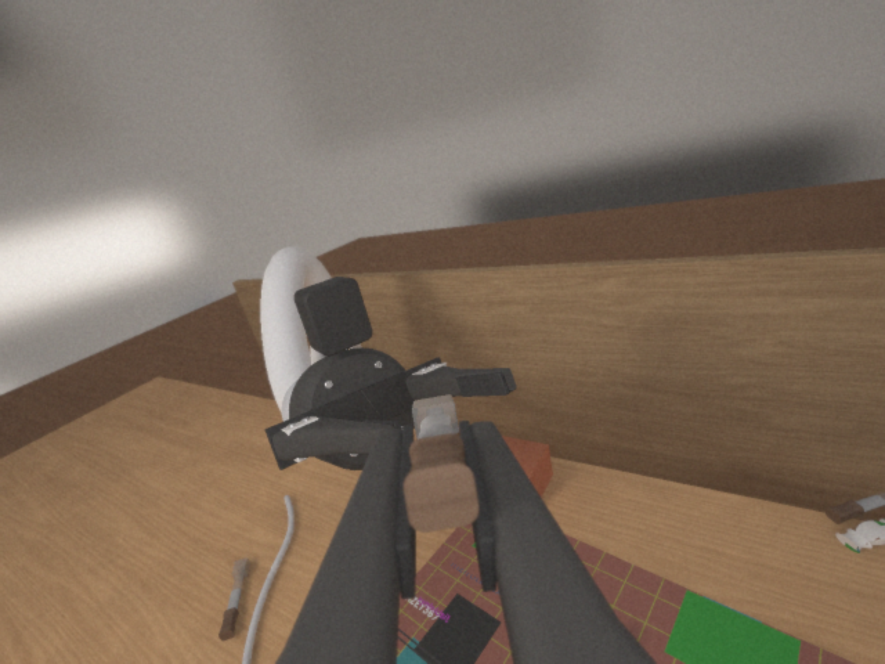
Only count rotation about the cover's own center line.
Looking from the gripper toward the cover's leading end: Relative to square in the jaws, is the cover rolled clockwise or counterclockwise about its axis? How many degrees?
Counterclockwise, 5.3°
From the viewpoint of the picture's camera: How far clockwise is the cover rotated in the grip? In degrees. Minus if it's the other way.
-5.3
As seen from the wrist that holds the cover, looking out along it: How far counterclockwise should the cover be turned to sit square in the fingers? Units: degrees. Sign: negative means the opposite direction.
-5.3
